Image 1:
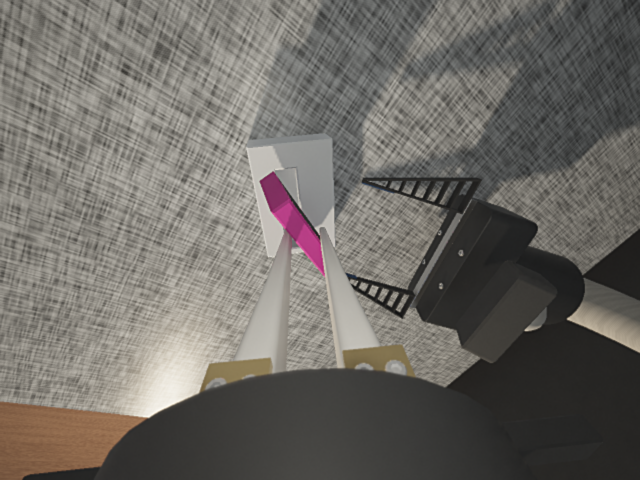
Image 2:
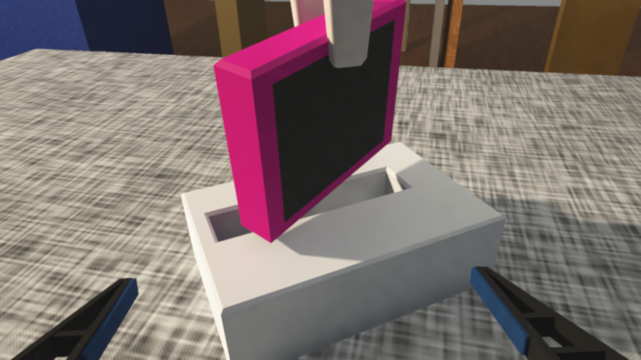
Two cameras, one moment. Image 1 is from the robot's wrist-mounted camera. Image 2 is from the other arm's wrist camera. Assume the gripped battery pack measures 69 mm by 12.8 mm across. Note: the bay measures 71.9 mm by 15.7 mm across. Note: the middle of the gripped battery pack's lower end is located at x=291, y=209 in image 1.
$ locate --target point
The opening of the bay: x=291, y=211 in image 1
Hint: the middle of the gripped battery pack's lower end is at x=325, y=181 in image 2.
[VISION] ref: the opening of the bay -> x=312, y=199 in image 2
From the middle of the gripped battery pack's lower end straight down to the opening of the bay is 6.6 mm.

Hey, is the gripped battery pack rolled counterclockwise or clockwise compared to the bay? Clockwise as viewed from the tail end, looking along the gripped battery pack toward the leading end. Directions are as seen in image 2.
Counterclockwise

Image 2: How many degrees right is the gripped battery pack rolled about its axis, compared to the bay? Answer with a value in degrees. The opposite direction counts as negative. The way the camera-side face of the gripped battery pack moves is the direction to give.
27

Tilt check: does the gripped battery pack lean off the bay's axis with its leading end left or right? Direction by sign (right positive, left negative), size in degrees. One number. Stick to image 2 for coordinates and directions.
0

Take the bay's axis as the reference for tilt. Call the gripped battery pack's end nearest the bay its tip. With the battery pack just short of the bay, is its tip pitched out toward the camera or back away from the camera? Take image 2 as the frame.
Back away from the camera

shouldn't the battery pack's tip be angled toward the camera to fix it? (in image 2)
yes

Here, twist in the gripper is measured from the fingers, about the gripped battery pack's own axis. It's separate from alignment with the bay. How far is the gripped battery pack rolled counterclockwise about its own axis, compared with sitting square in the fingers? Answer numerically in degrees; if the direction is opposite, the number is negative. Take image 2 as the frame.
27

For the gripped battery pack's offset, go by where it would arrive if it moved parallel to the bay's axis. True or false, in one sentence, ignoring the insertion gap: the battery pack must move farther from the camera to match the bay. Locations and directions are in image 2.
False, it must not move farther from the camera.

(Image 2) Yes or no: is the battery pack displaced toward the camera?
No
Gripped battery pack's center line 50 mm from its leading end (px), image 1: x=308, y=240
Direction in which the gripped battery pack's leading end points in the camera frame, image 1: [-0.31, -0.51, 0.80]
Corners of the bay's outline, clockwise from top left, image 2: x=207, y=213, x=386, y=168, x=408, y=186, x=218, y=239
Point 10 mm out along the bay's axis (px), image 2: x=311, y=176
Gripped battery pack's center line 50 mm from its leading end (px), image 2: x=324, y=44
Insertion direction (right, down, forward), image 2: [0.02, 0.85, 0.52]
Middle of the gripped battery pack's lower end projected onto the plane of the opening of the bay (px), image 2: x=325, y=196
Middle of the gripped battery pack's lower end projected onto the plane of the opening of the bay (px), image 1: x=290, y=206
